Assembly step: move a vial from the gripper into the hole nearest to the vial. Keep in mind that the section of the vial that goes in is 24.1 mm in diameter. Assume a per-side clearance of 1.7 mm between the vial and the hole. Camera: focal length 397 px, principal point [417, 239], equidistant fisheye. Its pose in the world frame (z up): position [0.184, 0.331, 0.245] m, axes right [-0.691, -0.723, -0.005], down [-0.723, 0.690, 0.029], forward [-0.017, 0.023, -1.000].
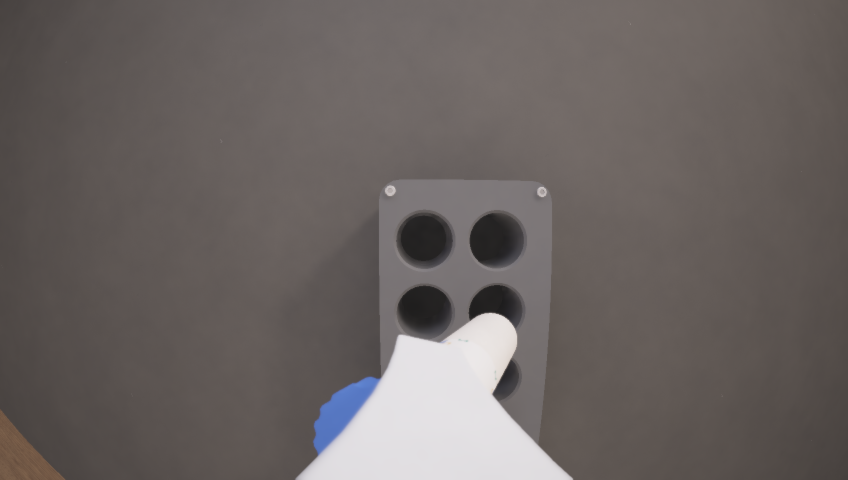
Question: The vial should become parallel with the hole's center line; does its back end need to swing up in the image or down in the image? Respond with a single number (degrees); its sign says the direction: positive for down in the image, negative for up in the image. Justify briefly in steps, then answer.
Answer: Tip at [490, 339]
30 mm back along its center line: [475, 356]
If it were straight, that would be at [504, 361]
The difference has a component of 4.2 px up in the image
At about 2.52 px/mm, that's 4.2 / 2.52 = 1.7 mm
Its back end leans asin(1.7 / 30) = 3° that way, so its tip points down in the image
Answer: 3
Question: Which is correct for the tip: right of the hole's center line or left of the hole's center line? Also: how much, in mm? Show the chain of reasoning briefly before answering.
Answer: Tip at [490, 339], hole at [496, 312]
Gap along the axis ≈ 20.9 mm
Pushed straight in, it lands at [483, 327]
Its miss has a component of 12.6 px left
Scale that way ≈ 1.98 px/mm
Offset = 12.6 / 1.98 = 6.4 mm
Answer: left, 6.4 mm
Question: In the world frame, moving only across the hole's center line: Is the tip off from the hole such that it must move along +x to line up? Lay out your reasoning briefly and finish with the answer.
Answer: Move right ≈ 6.4 mm, along [-0.69, -0.72, 0.00]
Move down in the image ≈ -7.6 mm, along [-0.72, 0.69, 0.00]
x: 6.4 × -0.69 + -7.6 × -0.72 = 1.1 mm
Answer: yes
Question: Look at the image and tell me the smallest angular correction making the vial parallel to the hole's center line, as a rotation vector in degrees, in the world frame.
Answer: [13, -17, 0]
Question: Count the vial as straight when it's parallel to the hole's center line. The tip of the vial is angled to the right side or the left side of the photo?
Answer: It is angled to the right side.
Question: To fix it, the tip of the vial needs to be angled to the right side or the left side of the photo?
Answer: It needs to be angled to the left side.
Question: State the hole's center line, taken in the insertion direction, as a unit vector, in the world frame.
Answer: [0.00, 0.00, -1.00]
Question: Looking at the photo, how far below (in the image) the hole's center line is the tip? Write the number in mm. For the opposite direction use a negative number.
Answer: 7.6
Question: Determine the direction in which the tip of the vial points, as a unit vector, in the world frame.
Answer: [-0.28, -0.22, -0.93]
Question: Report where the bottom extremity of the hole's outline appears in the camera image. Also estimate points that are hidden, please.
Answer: [495, 339]
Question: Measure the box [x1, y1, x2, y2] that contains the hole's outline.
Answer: [469, 285, 522, 339]
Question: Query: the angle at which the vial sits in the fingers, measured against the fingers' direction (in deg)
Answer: 21°
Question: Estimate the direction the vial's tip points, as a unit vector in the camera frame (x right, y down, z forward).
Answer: [0.36, 0.03, 0.93]
